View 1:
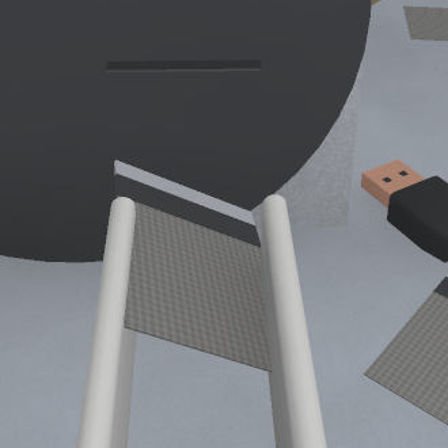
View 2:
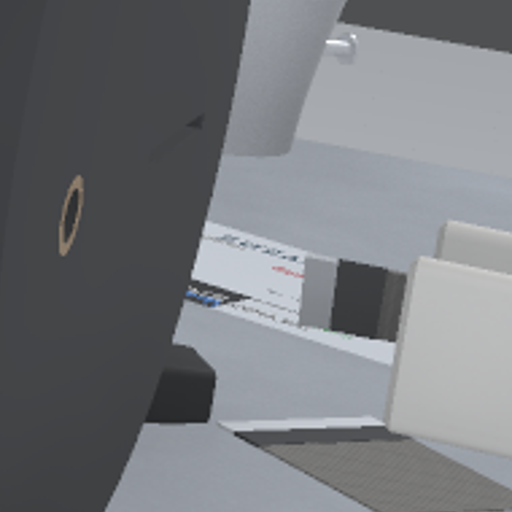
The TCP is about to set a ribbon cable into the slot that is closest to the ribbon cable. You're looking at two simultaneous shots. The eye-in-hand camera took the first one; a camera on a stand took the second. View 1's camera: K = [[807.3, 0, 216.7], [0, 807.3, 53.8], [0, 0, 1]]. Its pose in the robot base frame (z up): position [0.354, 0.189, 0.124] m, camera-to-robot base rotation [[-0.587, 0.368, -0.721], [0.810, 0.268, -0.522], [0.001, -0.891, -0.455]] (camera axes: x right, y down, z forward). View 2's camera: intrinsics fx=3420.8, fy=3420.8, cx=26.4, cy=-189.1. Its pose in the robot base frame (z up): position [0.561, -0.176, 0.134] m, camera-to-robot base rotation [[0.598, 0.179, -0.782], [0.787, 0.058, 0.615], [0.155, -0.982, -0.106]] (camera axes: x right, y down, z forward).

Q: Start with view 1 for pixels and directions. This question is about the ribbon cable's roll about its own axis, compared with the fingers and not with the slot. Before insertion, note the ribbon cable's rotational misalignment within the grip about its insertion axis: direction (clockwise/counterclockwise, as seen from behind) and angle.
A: Clockwise, 30°

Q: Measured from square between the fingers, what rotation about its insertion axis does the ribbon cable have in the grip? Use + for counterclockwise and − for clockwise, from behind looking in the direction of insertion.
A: -30°

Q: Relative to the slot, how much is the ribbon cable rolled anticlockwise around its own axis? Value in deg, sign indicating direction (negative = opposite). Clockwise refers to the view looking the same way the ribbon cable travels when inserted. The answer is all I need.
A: -30

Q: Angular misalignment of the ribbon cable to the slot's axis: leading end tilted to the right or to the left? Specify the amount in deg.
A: Left, 7 degrees

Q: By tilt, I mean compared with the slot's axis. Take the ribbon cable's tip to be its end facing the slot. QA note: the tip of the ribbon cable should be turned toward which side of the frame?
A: Right

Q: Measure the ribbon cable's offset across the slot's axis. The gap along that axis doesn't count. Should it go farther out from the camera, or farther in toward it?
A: Farther in toward the camera, 15.2 mm.

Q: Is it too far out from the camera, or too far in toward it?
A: Too far out from the camera, 15.2 mm.
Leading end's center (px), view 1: x=185, y=187
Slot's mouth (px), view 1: x=182, y=65
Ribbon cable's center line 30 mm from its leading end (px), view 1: x=207, y=309
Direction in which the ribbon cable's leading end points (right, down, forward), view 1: [-0.15, -0.46, 0.88]
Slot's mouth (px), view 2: x=177, y=140
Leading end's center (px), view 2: x=301, y=289
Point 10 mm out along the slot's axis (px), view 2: x=254, y=156
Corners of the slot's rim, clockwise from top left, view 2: x=151, y=151, x=203, y=115, x=201, y=129, x=148, y=166
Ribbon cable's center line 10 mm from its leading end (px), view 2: x=381, y=305
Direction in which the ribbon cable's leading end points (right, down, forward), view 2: [-0.98, -0.18, 0.13]
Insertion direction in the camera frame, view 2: [-0.95, -0.18, 0.25]
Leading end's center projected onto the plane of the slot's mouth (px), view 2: x=158, y=258
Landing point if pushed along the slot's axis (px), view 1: x=185, y=132

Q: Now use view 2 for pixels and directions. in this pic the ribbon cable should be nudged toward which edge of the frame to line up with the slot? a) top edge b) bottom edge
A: a

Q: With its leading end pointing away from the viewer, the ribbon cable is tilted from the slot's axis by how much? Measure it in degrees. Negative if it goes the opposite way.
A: -7

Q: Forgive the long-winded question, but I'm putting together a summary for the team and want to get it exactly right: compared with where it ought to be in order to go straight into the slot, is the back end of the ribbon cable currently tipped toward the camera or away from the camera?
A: Away
